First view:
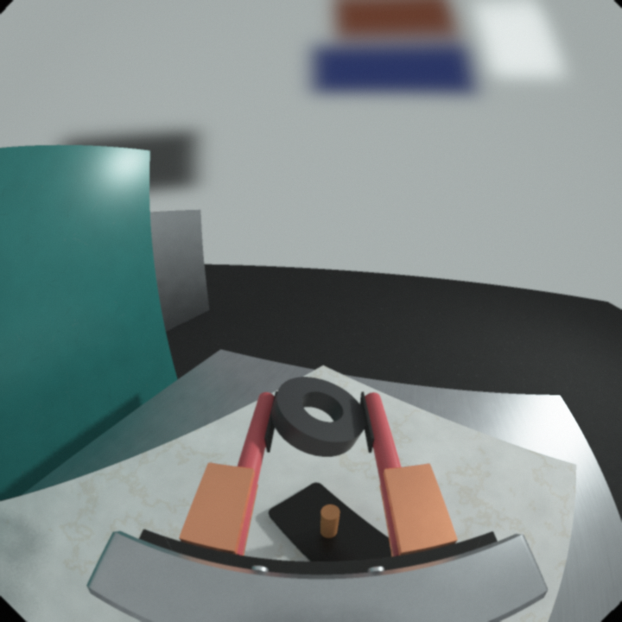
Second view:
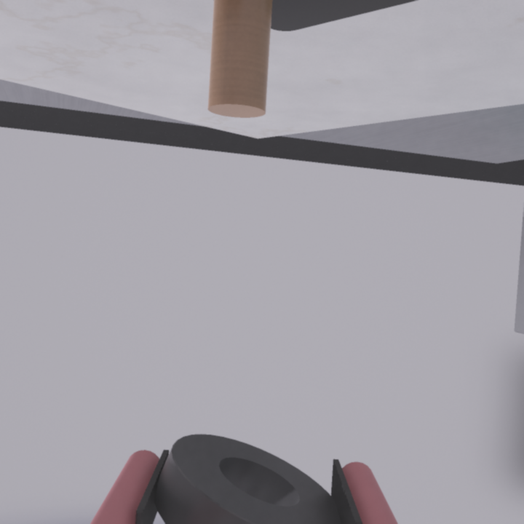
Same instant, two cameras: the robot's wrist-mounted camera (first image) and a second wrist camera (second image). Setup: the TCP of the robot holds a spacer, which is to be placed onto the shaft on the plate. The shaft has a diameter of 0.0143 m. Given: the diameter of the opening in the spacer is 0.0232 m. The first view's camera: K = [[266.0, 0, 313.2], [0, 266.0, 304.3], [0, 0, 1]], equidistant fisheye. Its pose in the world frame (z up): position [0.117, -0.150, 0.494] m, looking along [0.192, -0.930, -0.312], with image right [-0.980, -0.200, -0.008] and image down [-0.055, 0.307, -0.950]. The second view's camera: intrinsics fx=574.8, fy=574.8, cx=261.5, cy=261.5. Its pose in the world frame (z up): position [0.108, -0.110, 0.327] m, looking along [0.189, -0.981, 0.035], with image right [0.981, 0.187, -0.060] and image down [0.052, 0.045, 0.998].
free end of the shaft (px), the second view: (236, 111)
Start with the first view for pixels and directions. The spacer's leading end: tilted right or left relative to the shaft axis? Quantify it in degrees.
20° left
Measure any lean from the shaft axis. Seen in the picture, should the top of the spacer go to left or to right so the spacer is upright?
left
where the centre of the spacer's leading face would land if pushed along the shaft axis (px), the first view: (315, 504)
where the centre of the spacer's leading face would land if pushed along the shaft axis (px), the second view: (281, 120)
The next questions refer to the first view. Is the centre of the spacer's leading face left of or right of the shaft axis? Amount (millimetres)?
12 mm left
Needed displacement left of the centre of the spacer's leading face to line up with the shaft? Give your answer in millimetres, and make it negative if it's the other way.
-12
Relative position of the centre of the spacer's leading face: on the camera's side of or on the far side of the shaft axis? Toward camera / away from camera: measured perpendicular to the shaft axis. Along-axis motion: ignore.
far side
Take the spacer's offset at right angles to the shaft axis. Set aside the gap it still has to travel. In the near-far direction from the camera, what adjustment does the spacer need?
Move it nearer the camera.
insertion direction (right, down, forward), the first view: [0.01, 0.95, 0.31]
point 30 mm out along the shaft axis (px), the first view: (331, 493)
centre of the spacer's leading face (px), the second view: (259, 480)
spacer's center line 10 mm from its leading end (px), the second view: (244, 514)
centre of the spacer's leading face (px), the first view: (315, 421)
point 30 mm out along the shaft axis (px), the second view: (229, 232)
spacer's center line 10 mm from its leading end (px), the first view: (321, 409)
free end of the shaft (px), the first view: (330, 512)
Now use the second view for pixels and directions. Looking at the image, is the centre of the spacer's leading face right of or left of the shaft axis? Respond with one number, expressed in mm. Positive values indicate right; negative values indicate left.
11
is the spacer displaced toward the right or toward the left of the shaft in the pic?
toward the right
